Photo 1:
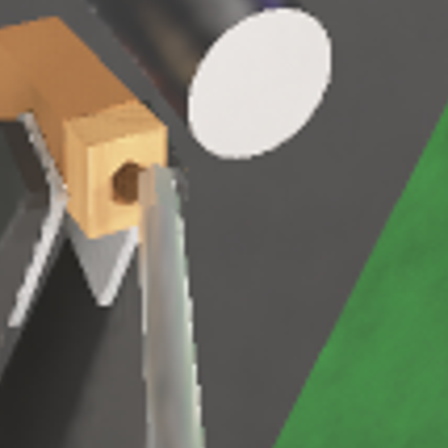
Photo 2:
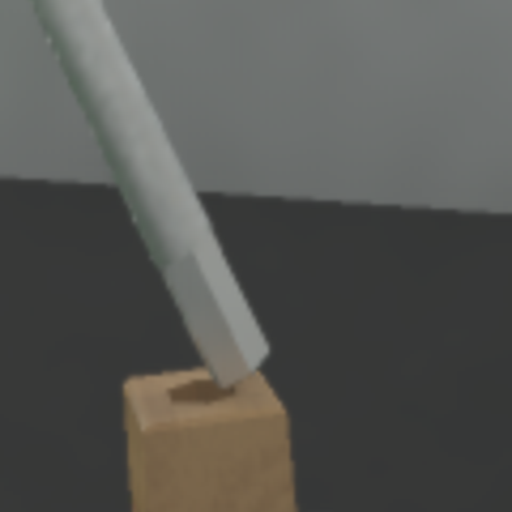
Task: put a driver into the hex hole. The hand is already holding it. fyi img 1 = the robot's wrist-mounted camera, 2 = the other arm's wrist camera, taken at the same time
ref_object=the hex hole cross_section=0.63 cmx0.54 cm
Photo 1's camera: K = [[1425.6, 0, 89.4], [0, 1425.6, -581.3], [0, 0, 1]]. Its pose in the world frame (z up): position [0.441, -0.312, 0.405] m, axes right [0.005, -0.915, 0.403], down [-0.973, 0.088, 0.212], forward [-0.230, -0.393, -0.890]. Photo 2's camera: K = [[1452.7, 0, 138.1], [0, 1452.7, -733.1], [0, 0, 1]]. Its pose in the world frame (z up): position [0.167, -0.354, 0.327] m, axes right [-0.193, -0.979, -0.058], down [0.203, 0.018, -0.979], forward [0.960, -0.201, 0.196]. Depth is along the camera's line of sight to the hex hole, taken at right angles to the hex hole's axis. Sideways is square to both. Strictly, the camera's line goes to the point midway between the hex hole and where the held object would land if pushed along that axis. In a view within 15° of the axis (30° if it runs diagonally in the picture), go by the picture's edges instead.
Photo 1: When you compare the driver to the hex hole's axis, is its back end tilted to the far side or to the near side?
near side
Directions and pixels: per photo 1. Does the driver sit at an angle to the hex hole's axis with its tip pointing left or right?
right
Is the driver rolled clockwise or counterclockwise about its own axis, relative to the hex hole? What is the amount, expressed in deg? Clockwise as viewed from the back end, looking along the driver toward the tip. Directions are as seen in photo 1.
counterclockwise, 7 degrees
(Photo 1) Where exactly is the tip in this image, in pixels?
(157, 181)
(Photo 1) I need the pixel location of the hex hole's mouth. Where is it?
(128, 183)
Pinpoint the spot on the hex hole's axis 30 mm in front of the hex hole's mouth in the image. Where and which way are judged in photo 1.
(244, 318)
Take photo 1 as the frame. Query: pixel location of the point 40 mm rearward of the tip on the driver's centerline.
(172, 393)
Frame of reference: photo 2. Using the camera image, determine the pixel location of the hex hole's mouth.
(201, 391)
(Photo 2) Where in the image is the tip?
(243, 370)
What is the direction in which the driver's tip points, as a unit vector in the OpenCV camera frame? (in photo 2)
[0.49, 0.82, -0.30]
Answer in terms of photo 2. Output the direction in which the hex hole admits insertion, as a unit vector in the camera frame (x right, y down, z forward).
[0.08, 0.92, -0.38]
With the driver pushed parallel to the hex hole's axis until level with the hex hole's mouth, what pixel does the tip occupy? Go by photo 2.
(244, 386)
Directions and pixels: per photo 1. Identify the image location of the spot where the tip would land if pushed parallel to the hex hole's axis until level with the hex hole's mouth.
(153, 177)
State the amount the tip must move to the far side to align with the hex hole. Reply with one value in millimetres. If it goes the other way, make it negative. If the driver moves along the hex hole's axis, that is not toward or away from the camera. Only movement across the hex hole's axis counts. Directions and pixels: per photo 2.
-1
